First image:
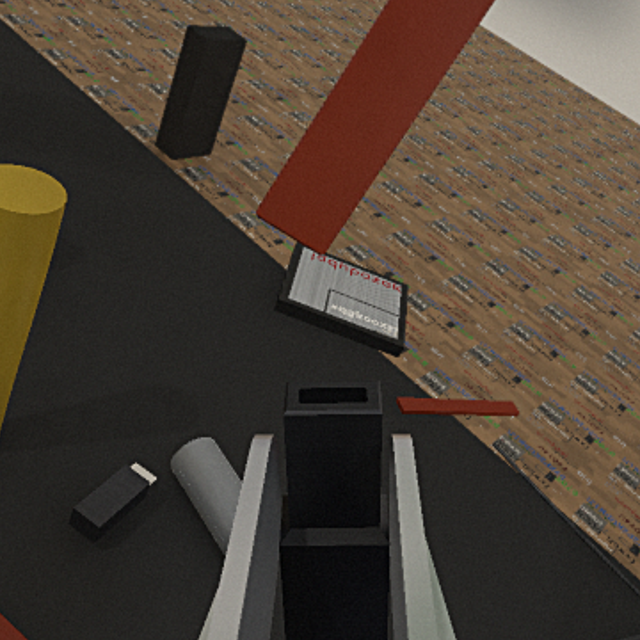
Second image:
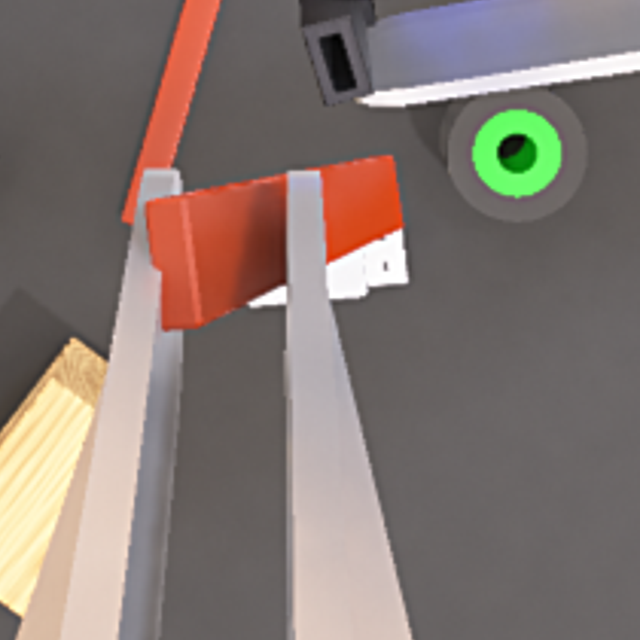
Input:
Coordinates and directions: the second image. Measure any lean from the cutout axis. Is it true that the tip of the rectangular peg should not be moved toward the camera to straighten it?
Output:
No
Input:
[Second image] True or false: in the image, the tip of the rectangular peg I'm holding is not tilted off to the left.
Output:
True
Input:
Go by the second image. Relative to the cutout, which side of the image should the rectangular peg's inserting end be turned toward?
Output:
Left
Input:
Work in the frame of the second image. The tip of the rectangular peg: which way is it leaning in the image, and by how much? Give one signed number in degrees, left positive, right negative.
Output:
-12°
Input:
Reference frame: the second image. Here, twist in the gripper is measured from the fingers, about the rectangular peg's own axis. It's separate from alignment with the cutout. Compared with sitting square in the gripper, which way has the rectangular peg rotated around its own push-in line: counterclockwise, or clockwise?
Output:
It has rotated counterclockwise, by 9 degrees.
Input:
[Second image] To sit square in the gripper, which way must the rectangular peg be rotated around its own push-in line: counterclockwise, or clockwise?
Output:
It must be rotated clockwise, by 9 degrees.
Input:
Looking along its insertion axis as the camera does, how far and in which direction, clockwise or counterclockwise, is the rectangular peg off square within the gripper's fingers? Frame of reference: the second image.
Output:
It's 9° counterclockwise off square in the fingers.
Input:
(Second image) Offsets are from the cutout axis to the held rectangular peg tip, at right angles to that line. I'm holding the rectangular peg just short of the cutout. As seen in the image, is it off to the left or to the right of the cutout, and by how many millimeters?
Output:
To the right, 4 mm
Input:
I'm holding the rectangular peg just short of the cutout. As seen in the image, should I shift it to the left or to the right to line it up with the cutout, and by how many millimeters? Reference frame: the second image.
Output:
To the left, 4 mm
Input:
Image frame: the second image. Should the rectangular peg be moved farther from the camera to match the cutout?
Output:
No
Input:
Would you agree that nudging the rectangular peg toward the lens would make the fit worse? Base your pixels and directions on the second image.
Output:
No
